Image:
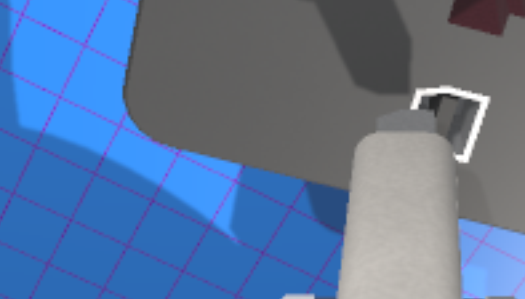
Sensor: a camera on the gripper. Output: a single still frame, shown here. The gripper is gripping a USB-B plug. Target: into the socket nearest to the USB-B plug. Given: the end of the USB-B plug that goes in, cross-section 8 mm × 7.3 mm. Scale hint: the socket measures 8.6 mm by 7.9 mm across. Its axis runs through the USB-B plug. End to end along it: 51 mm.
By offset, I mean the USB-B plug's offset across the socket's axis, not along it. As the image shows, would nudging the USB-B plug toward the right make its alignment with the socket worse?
No
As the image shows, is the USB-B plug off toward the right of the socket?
No
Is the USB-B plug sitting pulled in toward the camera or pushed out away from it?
Pulled in toward the camera, 0.7 mm.
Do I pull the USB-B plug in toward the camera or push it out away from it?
Push it out away from the camera, 0.7 mm.
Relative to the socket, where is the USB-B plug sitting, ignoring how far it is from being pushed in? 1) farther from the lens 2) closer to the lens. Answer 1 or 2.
2
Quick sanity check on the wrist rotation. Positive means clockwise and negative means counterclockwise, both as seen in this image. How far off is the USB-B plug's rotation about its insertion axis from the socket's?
-15°
